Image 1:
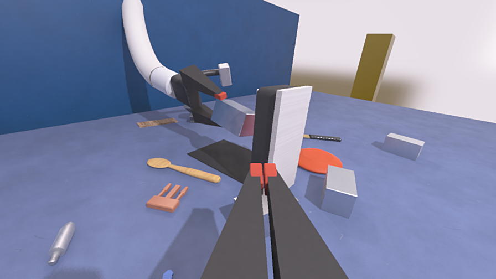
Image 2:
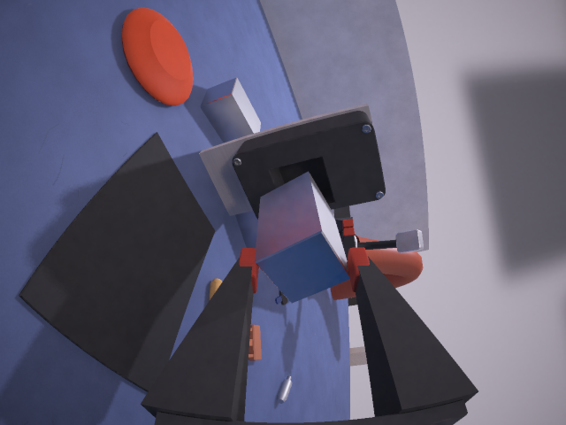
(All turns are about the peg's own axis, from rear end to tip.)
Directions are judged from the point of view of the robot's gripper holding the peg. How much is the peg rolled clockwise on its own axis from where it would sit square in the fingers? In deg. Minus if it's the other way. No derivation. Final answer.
-30

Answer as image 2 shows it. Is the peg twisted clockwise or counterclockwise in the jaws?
Counterclockwise
